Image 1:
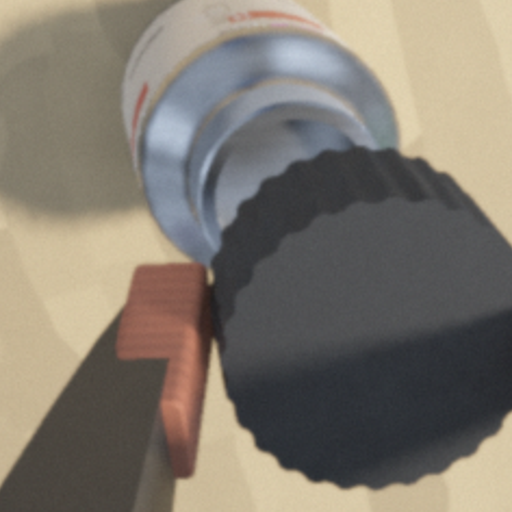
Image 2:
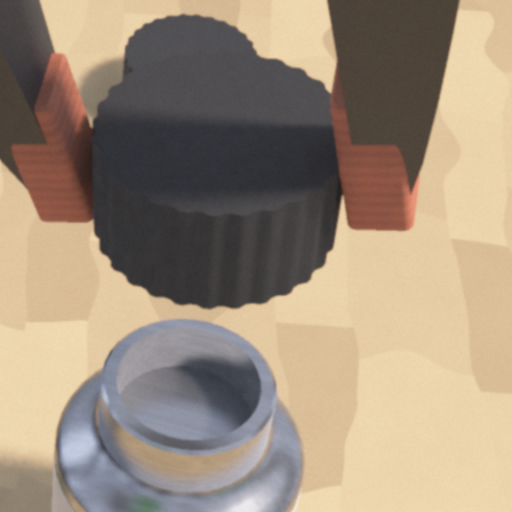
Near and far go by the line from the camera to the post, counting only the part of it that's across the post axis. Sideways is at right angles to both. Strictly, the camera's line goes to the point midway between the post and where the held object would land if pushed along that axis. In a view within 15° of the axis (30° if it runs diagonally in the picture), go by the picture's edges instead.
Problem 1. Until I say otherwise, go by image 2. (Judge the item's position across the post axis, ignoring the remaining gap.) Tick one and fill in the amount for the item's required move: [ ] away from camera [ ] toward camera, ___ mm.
Toward camera, 1.4 mm

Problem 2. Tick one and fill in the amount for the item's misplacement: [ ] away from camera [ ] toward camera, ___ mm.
Away from camera, 1.4 mm

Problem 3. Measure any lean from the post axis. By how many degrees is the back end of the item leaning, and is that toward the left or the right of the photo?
3.1°, toward the left.

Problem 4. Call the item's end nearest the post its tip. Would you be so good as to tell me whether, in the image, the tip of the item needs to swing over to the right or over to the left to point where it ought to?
It needs to swing 3.1° over to the left.

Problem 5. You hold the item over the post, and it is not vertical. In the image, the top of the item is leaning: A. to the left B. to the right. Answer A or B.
A
